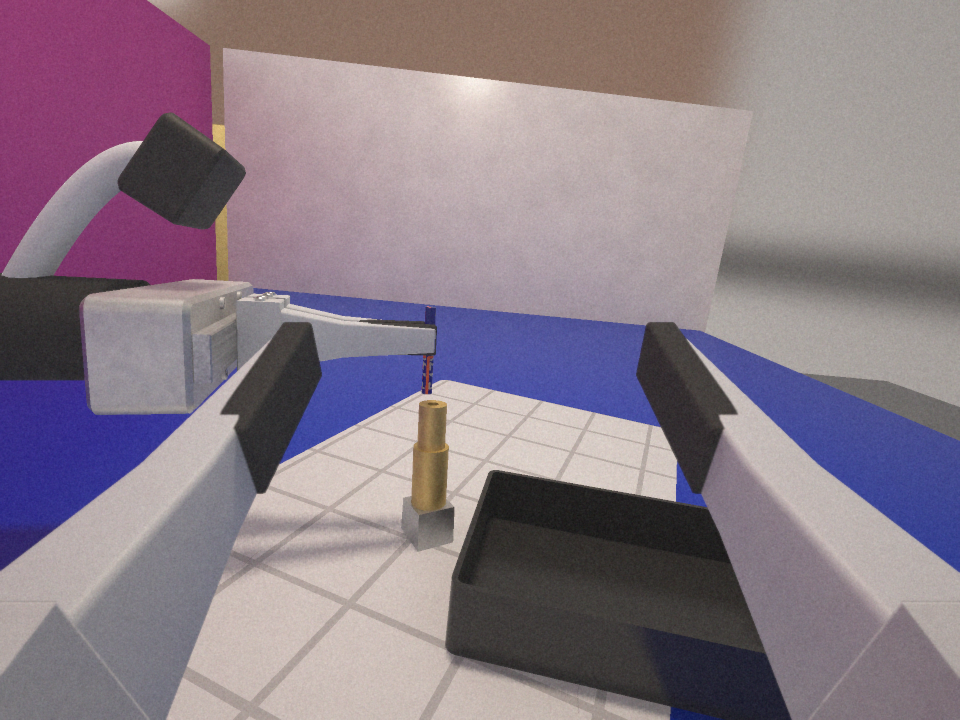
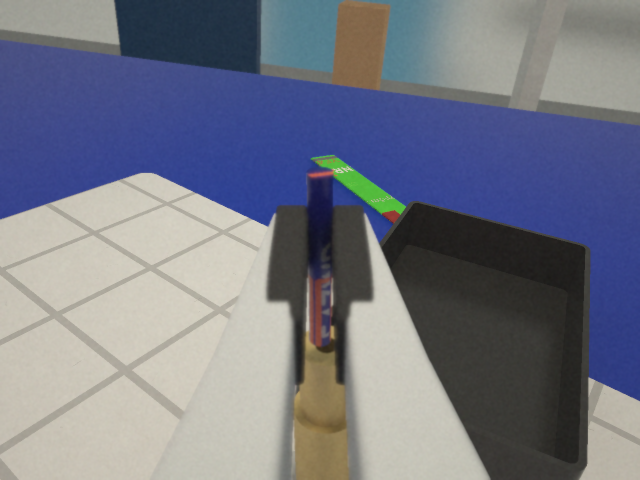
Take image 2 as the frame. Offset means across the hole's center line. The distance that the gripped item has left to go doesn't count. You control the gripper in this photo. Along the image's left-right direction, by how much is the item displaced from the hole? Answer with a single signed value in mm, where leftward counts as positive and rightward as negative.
+1.7 mm
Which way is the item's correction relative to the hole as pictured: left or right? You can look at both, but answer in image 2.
Right
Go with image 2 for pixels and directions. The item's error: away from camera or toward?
Toward the camera.
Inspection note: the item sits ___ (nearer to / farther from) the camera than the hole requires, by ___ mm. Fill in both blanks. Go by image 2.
Nearer to, 3.3 mm
